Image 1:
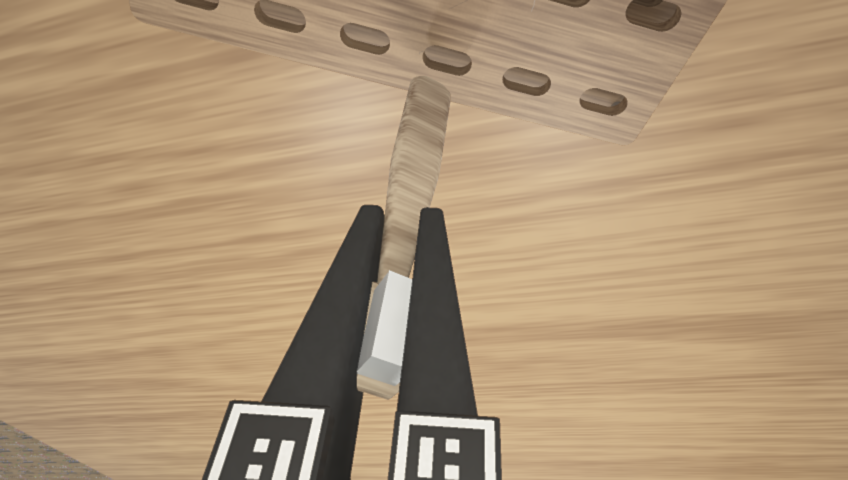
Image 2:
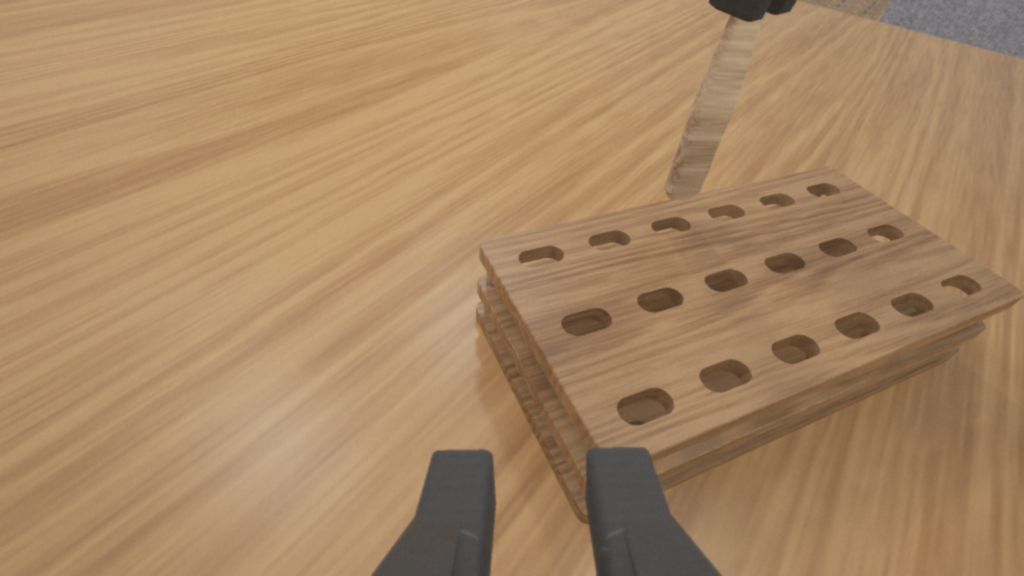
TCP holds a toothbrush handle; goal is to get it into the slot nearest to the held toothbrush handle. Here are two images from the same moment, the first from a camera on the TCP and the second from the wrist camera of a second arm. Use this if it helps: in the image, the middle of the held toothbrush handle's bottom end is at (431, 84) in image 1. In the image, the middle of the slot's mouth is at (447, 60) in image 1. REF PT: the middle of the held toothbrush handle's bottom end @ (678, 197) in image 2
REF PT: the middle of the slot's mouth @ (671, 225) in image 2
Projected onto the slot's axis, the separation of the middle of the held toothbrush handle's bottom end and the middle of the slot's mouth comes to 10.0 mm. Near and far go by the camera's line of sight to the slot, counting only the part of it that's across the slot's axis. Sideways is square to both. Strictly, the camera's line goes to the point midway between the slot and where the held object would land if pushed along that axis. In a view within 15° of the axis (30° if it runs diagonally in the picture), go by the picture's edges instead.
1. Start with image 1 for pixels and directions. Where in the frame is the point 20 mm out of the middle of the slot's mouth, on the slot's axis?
(443, 90)

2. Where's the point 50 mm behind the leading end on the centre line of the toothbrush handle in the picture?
(412, 178)

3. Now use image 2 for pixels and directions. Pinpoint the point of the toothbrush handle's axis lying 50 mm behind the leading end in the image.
(726, 72)

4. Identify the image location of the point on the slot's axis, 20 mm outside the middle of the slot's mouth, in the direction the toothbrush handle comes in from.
(687, 184)

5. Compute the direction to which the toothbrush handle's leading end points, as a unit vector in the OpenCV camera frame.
[-0.09, 0.73, 0.68]

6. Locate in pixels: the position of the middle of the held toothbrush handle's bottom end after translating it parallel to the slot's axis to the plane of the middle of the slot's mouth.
(671, 217)

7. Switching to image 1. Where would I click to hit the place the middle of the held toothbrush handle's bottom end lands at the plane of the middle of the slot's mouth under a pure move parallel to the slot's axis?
(434, 69)

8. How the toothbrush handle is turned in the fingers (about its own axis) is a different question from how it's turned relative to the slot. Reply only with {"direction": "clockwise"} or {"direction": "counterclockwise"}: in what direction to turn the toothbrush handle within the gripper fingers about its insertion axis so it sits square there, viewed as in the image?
{"direction": "counterclockwise"}

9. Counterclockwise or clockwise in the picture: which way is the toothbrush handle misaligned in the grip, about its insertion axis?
clockwise

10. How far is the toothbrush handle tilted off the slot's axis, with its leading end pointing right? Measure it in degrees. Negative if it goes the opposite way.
1

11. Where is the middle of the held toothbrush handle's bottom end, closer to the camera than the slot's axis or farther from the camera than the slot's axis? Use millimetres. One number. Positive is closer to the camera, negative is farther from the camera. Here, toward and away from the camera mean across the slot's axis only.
-4

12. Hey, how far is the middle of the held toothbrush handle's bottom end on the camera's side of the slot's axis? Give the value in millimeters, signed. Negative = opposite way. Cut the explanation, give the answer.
-4

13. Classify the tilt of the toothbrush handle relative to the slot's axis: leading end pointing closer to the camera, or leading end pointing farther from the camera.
closer

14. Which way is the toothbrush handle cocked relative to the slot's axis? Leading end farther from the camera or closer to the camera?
closer

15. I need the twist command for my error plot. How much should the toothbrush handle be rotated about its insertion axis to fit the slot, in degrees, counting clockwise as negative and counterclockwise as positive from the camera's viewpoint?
14°

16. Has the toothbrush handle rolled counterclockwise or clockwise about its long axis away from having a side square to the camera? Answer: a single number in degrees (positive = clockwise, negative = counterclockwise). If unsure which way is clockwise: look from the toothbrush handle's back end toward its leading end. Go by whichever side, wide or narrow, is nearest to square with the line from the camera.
17
